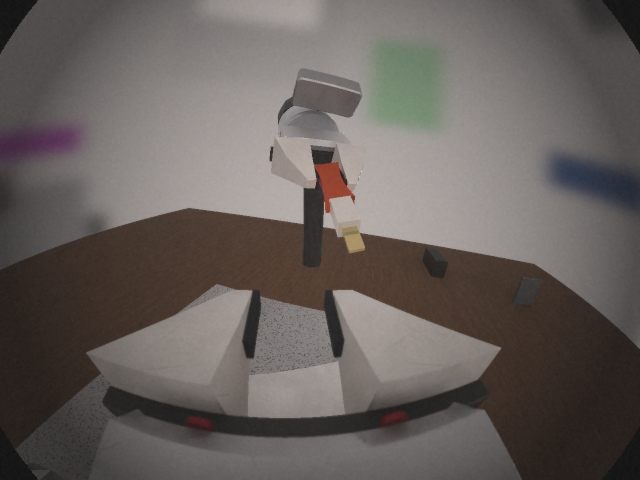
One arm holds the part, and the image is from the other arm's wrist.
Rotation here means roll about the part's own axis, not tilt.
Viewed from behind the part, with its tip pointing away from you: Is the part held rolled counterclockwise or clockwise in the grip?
Clockwise

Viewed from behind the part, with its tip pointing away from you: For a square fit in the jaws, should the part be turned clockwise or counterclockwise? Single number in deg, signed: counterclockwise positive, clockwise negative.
16
